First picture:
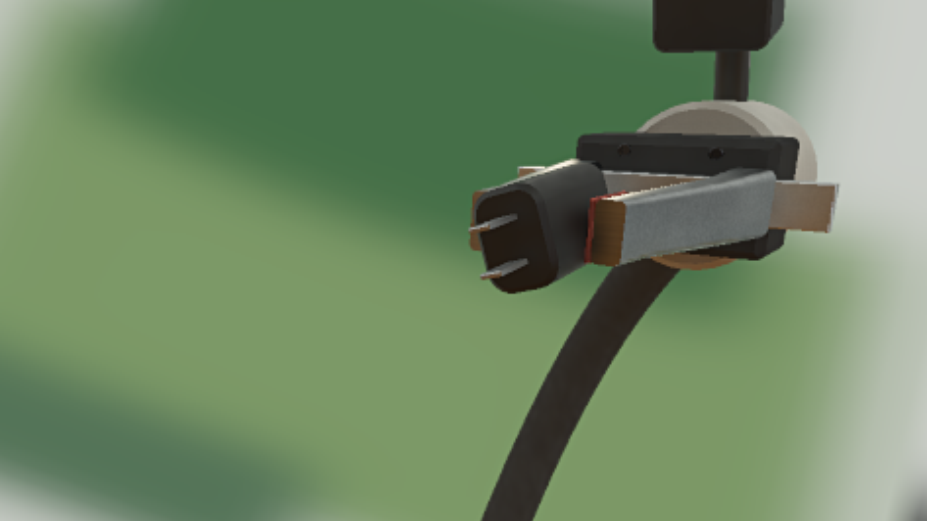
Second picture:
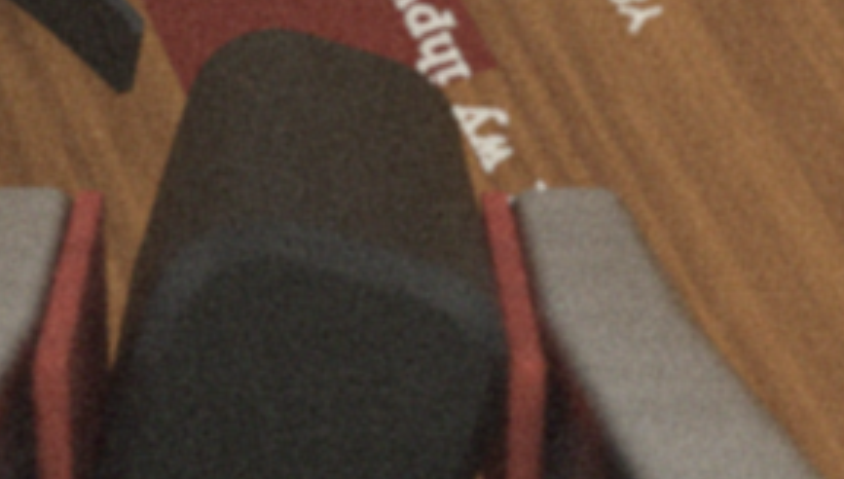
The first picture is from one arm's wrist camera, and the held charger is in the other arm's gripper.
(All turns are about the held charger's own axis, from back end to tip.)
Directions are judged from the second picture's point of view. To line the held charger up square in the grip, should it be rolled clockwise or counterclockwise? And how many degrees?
18° counterclockwise
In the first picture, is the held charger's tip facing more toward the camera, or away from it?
Toward
